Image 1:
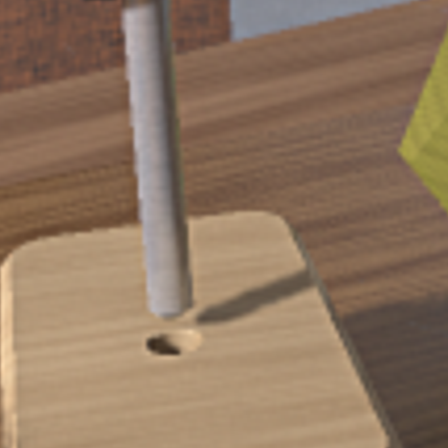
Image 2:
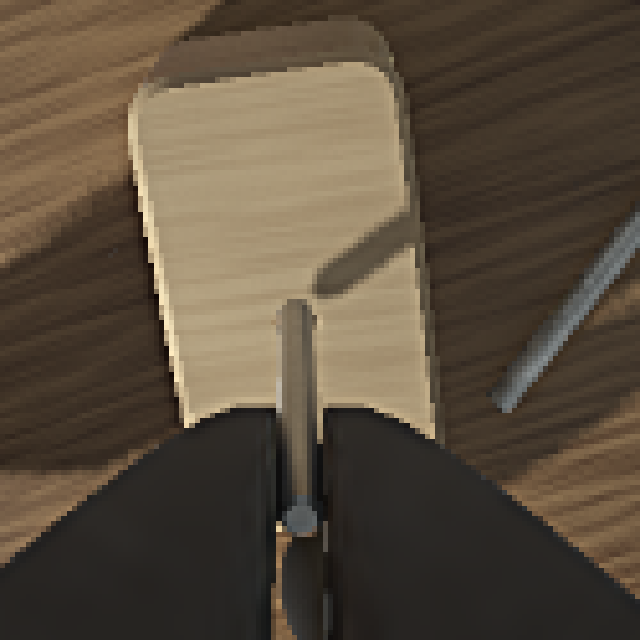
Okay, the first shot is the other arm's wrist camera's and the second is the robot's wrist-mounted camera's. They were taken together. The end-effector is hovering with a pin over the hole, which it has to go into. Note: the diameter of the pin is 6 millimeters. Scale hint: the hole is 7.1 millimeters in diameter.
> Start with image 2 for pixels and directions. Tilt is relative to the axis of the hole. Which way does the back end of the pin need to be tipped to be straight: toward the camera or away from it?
The back end needs to be tipped toward the camera.
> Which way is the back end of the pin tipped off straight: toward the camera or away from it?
The back end is tipped away from the camera.
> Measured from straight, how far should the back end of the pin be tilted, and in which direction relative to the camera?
2°, toward the camera
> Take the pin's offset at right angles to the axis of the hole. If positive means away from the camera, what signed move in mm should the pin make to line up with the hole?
+2.8 mm
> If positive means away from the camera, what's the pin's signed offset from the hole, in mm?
-2.8 mm
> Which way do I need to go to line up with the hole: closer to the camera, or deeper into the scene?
Deeper into the scene.
